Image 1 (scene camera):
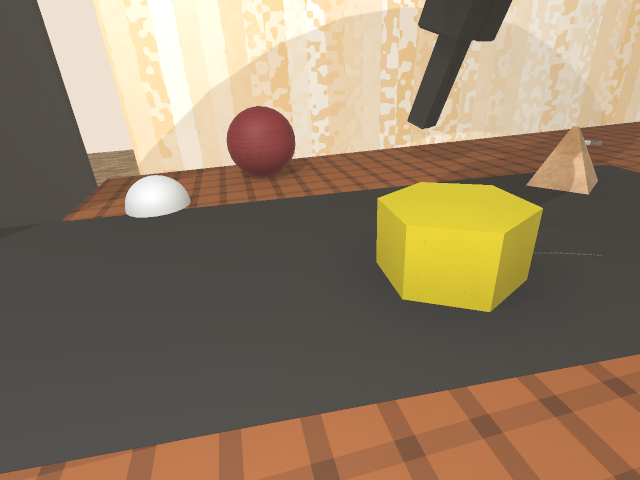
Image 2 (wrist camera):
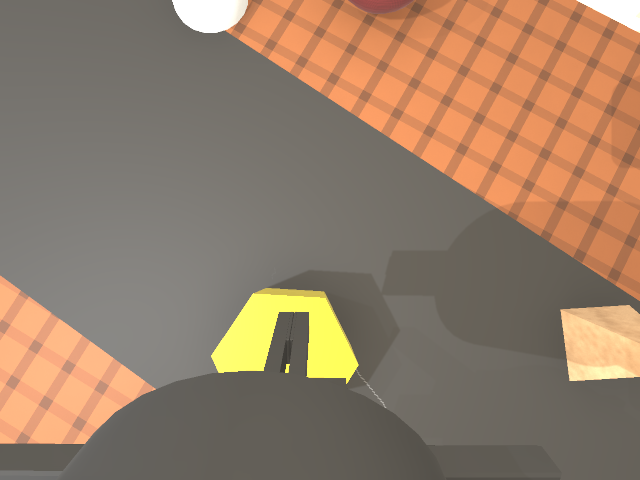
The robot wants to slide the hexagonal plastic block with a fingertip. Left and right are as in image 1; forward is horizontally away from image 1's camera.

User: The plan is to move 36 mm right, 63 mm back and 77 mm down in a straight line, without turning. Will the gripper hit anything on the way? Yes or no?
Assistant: Yes
